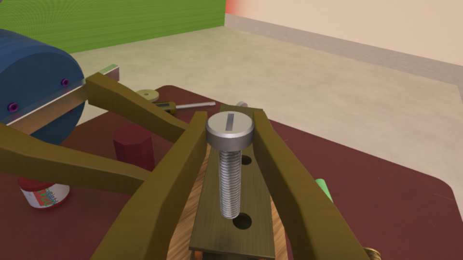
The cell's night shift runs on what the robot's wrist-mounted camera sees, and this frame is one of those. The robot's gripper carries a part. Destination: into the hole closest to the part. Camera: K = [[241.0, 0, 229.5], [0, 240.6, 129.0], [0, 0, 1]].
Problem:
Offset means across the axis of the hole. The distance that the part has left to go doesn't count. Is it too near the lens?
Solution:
Yes
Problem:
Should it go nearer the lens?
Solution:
No
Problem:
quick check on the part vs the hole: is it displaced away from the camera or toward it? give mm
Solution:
toward the camera, 7.1 mm
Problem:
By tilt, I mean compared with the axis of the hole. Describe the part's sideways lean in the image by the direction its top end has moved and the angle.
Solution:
Left, 6°
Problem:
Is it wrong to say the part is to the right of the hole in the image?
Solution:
Yes
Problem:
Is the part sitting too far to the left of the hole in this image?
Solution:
Yes
